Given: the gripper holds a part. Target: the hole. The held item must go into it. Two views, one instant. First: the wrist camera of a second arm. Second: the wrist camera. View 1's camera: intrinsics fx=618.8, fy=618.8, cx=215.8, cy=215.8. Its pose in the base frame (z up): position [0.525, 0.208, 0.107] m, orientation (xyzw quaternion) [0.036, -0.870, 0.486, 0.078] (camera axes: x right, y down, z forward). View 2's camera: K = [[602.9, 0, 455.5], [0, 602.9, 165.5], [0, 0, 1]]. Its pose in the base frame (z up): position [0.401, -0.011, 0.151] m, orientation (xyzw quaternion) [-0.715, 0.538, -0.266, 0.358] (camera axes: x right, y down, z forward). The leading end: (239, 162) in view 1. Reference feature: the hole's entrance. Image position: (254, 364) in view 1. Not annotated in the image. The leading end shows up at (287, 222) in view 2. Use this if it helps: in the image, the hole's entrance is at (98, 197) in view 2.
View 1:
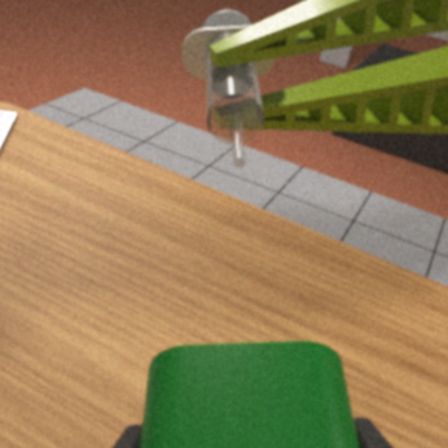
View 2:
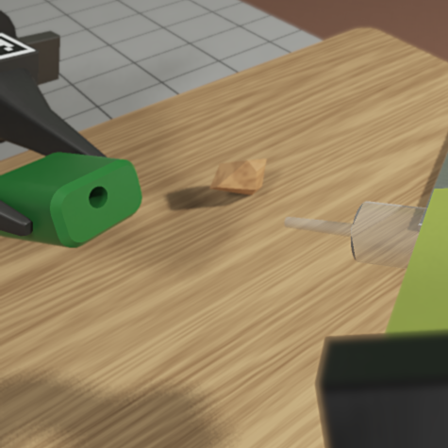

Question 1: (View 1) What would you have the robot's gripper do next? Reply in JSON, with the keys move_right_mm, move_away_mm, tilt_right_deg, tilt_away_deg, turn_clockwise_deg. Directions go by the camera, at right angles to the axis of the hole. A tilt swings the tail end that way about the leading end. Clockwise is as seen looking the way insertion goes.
{"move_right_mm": 0.8, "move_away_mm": -0.5, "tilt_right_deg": 1, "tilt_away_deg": 0, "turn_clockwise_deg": 0}
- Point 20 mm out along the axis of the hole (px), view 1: (249, 282)
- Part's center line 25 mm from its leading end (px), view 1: (235, 116)
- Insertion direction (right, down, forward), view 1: [0.00, 0.60, -0.80]
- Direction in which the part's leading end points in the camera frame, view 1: [0.02, 0.59, -0.80]
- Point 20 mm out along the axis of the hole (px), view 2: (152, 204)
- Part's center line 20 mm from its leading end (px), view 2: (354, 230)
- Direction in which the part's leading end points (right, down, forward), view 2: [-0.96, -0.09, 0.26]
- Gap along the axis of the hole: 65 mm
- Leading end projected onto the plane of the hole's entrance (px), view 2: (101, 197)
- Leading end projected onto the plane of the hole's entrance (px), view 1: (249, 366)
